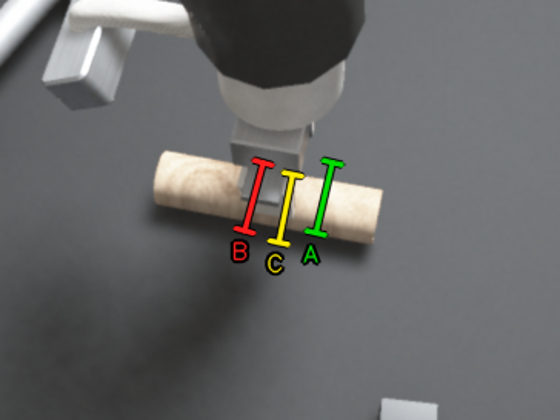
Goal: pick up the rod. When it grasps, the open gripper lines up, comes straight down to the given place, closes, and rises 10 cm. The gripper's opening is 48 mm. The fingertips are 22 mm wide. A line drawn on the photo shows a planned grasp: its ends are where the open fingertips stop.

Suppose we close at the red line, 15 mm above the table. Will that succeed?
Yes
